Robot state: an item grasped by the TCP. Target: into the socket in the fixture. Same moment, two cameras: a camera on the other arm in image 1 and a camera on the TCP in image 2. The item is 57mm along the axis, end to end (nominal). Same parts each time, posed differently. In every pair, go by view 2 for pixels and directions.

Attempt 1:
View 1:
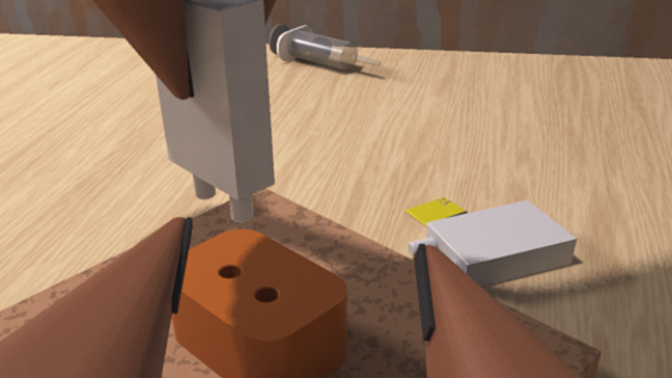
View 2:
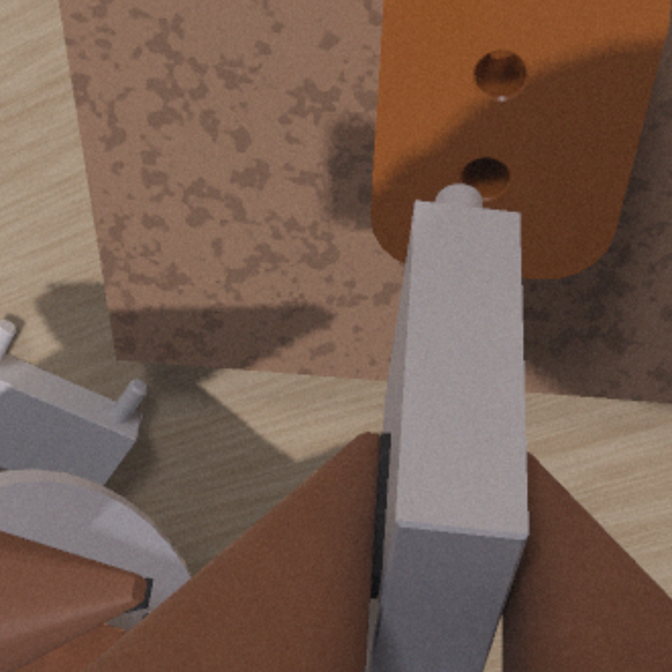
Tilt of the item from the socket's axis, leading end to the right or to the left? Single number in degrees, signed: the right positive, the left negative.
0

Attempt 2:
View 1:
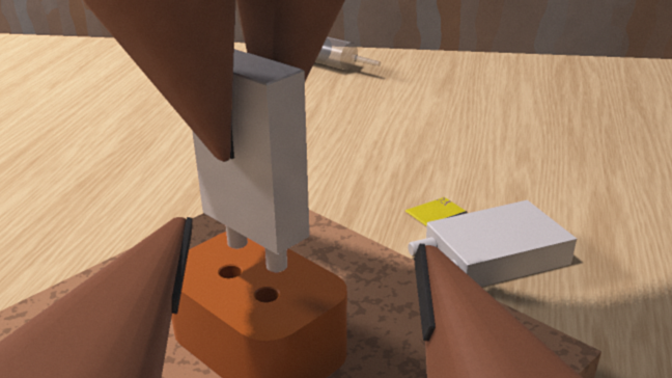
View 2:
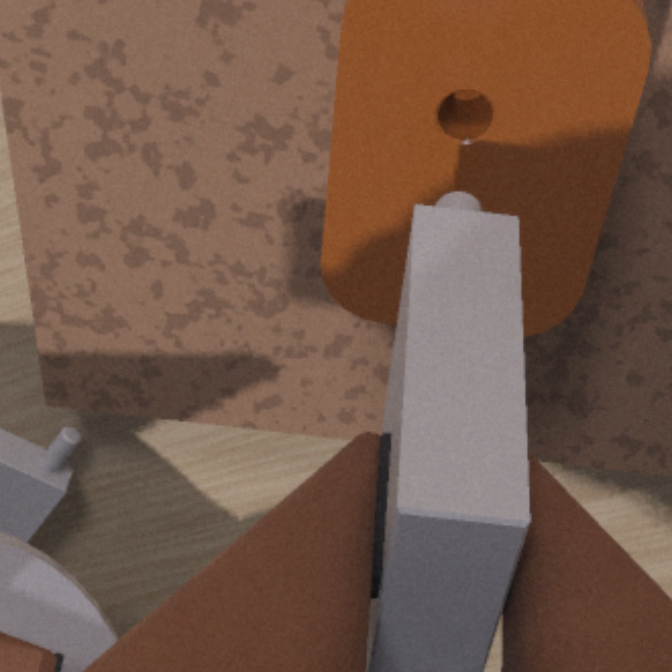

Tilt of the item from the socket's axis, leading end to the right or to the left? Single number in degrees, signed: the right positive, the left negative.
0

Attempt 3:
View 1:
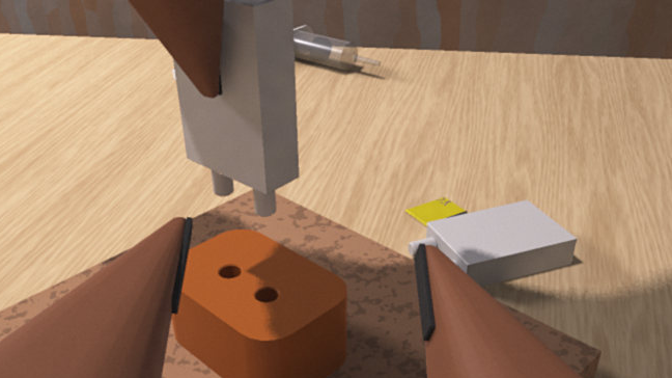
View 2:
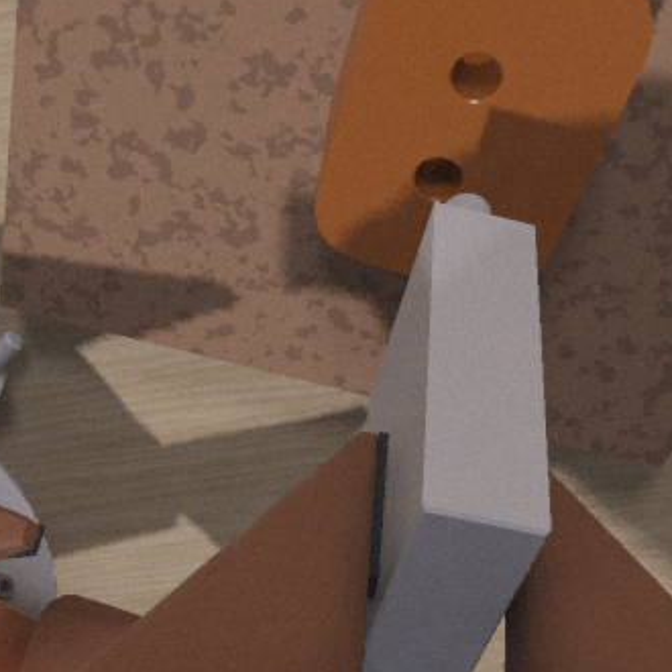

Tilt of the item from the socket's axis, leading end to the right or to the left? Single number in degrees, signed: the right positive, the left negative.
0
